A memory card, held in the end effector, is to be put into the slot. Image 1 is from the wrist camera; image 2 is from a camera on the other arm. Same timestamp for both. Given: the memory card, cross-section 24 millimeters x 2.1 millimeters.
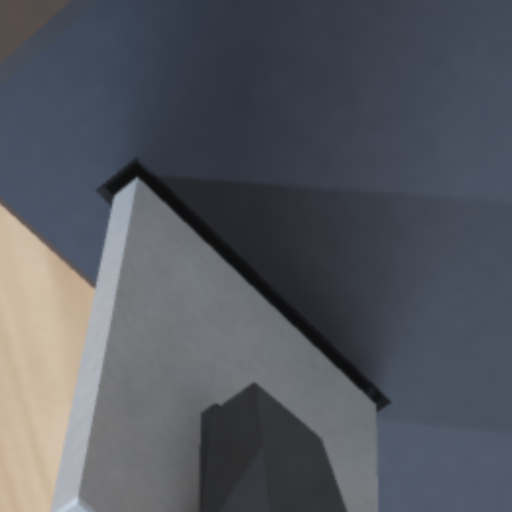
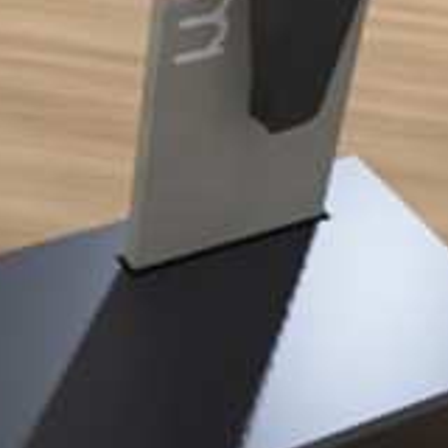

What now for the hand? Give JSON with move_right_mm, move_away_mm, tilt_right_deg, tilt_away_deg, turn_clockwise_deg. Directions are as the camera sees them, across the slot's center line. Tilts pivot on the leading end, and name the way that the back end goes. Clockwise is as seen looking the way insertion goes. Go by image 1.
{"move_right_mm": -0.1, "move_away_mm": -0.1, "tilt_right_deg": 0, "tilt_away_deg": 0, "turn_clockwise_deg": 0}
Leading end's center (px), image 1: (250, 302)
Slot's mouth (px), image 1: (249, 300)
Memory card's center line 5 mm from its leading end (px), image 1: (247, 345)
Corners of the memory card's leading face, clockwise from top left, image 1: (114, 194), (137, 175), (376, 403), (353, 418)
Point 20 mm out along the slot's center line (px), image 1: (234, 492)
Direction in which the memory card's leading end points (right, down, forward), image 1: [0.06, -0.63, 0.78]
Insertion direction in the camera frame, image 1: [0.06, -0.63, 0.78]
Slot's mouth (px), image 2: (226, 237)
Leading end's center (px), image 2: (226, 236)
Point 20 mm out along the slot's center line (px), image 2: (252, 83)
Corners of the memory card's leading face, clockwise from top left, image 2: (124, 258), (312, 204), (322, 215), (133, 270)
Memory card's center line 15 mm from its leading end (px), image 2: (244, 123)
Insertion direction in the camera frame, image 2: [-0.13, 0.72, 0.68]
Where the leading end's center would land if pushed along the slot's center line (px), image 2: (226, 237)
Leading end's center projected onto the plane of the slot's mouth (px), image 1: (250, 301)
